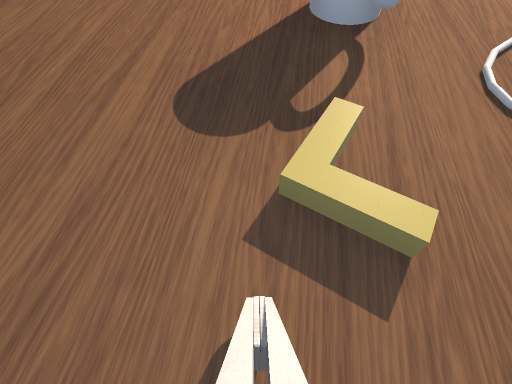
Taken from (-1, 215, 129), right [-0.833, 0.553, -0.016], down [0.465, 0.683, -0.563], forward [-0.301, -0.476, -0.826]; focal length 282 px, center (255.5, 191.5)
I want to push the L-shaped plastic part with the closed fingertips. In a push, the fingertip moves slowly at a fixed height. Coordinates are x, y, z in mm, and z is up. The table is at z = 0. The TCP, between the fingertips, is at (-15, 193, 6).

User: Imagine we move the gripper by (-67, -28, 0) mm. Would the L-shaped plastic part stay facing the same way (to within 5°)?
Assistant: Yes
